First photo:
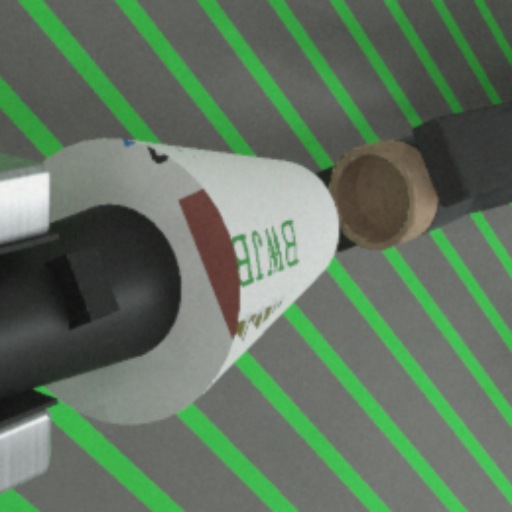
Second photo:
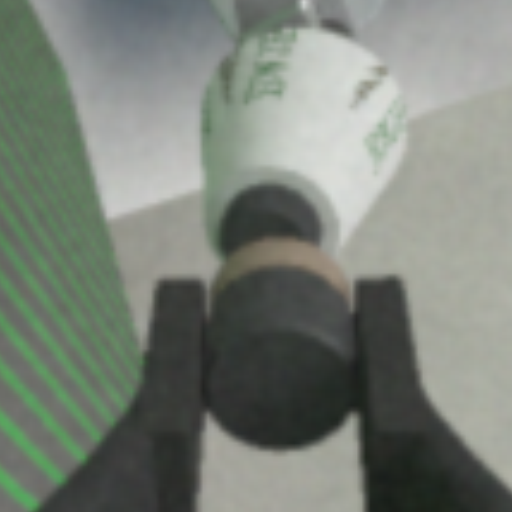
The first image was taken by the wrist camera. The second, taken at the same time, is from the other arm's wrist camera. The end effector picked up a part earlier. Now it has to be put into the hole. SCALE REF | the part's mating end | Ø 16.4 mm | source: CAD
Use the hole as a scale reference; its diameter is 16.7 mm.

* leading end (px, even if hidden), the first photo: x=302, y=217
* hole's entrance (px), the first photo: x=371, y=198
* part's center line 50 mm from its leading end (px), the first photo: x=98, y=287
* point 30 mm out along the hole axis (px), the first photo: x=265, y=232
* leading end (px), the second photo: x=265, y=248
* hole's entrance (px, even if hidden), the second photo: x=279, y=300
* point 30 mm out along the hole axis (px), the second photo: x=278, y=209
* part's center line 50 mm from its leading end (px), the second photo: x=304, y=120
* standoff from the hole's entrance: 17.6 mm
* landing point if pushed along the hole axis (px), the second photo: x=264, y=305
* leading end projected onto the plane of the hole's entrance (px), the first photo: x=361, y=198
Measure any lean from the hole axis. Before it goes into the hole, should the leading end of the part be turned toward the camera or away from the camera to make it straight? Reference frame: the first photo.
toward
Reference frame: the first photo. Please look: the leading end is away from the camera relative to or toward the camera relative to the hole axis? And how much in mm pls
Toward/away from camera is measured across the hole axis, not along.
away, 2.2 mm
